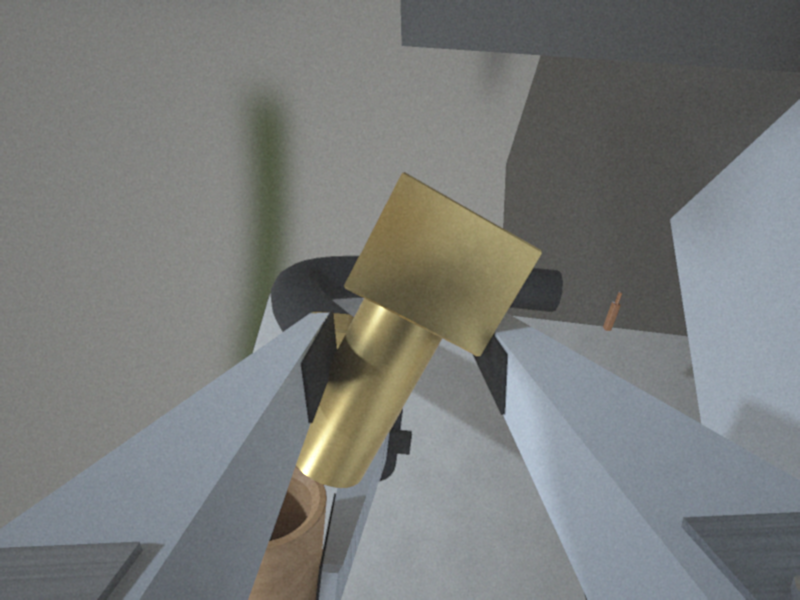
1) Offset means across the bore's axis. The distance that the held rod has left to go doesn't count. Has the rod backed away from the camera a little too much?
Yes

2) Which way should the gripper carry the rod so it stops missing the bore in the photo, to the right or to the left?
It should carry it to the left.

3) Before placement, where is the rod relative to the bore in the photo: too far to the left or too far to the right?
It's too far to the right.

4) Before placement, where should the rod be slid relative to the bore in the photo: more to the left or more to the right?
It should be slid more to the left.

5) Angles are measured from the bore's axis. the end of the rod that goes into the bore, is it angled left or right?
left
